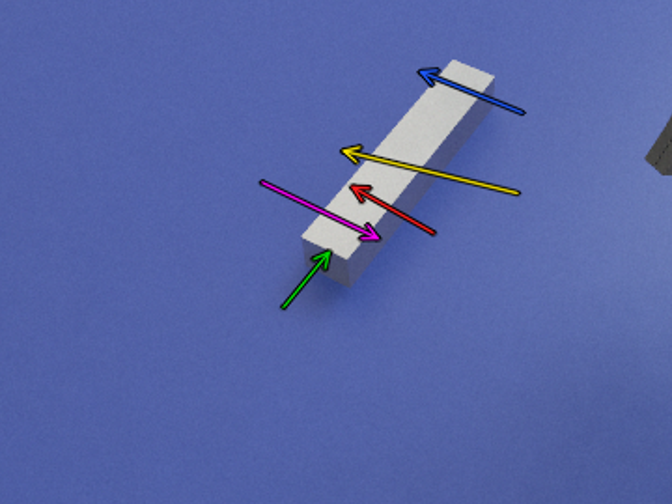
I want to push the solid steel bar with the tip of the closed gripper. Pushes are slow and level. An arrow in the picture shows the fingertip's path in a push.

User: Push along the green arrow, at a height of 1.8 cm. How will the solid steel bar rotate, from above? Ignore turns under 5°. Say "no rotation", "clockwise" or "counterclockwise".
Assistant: no rotation
